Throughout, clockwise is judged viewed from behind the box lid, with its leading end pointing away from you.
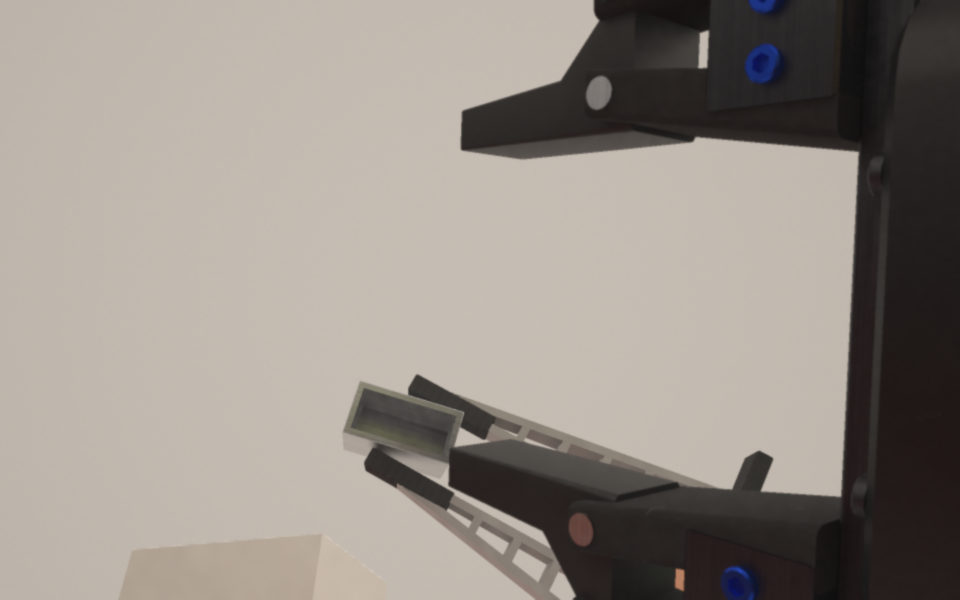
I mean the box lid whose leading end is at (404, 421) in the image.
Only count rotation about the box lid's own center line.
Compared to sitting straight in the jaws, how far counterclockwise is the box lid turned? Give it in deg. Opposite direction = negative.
-12.9
